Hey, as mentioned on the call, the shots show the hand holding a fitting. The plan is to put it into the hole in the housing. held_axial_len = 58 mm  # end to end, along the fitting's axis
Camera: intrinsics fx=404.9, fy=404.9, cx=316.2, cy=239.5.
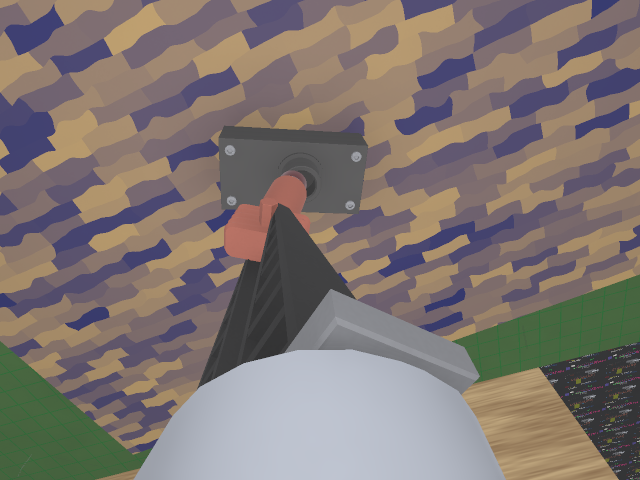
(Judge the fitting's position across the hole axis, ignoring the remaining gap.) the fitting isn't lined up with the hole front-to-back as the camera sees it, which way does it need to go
back, away from the camera
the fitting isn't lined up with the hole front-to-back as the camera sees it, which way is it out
forward, toward the camera
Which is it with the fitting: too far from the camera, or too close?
Too close to the camera, 2.0 mm.
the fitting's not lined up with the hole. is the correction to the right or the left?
to the right
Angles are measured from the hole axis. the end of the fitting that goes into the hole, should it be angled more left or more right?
left
